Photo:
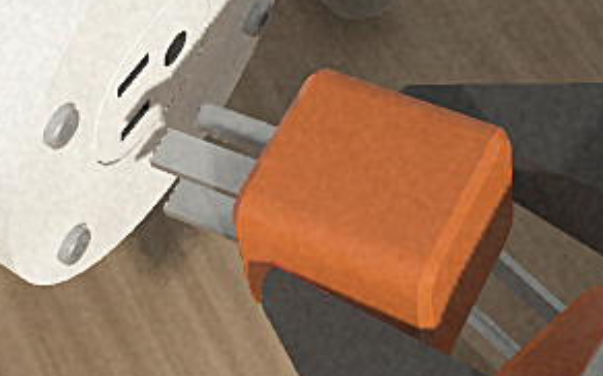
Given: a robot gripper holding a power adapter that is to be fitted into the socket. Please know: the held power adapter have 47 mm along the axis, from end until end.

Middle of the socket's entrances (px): [153, 75]
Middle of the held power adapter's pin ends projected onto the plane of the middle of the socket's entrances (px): [127, 112]
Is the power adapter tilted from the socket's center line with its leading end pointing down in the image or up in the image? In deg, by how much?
Down, 9°
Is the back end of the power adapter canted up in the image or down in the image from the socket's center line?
Up
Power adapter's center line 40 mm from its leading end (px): [429, 237]
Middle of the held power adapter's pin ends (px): [182, 145]
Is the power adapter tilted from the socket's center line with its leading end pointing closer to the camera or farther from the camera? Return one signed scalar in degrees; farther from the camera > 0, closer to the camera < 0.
6
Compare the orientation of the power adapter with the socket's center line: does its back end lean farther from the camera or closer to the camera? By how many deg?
Closer, 6°
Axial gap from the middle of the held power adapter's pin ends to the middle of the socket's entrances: 10.0 mm
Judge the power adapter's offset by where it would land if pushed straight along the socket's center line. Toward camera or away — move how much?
1.6 mm away from the camera.
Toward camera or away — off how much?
1.6 mm toward the camera.
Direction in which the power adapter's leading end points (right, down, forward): [-0.84, -0.28, 0.47]
